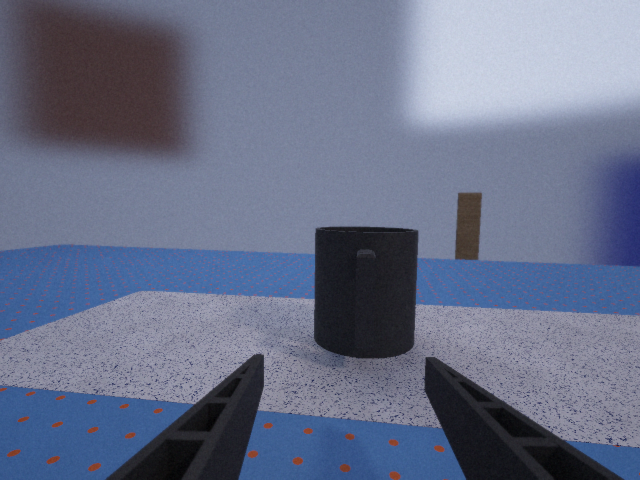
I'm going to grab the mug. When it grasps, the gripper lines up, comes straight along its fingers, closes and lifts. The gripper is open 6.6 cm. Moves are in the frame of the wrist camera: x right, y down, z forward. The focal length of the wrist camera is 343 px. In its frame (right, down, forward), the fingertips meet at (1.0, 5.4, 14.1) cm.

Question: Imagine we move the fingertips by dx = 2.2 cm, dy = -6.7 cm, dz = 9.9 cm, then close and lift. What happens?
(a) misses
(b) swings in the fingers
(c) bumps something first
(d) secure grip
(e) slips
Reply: a

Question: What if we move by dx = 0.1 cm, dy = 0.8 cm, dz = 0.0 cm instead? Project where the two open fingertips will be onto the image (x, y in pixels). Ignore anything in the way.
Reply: (265, 390) and (426, 393)

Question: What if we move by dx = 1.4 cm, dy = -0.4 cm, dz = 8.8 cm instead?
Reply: (306, 314) and (405, 316)

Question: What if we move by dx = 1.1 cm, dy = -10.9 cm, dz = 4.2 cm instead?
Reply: (296, 135) and (421, 137)

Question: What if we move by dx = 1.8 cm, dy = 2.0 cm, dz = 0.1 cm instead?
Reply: (308, 416) and (468, 419)
